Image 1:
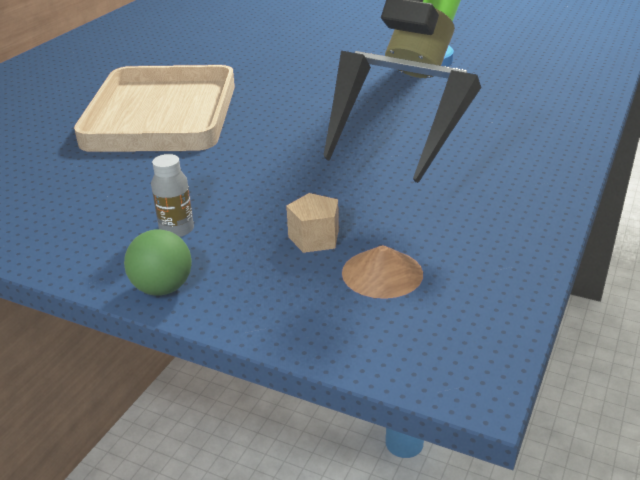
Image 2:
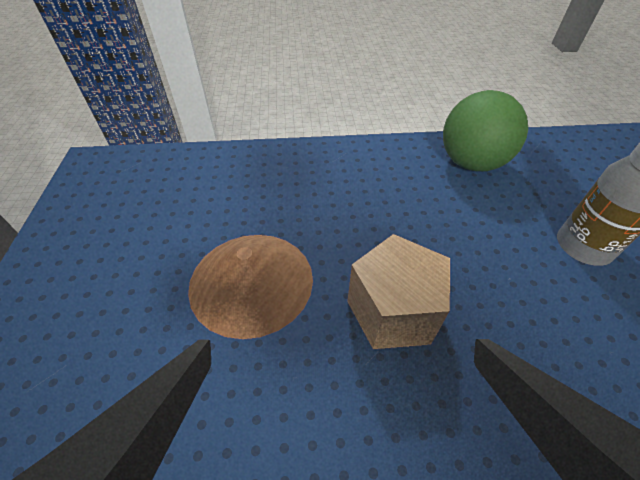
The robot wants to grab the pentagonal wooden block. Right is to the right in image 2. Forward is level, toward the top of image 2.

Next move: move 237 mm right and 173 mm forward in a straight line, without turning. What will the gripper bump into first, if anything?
The bottle
